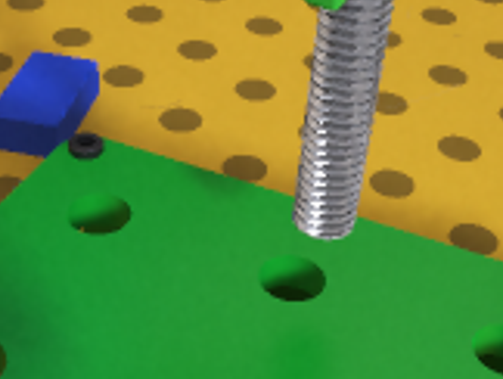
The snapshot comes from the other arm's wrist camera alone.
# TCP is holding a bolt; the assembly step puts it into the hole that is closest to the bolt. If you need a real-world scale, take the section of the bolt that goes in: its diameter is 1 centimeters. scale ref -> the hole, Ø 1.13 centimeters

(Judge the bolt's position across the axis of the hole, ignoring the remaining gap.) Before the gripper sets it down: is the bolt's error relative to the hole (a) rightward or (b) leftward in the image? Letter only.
a
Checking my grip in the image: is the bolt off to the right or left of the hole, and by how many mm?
Right, 4 mm
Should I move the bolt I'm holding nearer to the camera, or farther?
I should move it farther.
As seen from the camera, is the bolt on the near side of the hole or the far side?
near
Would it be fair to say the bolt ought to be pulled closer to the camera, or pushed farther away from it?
pushed
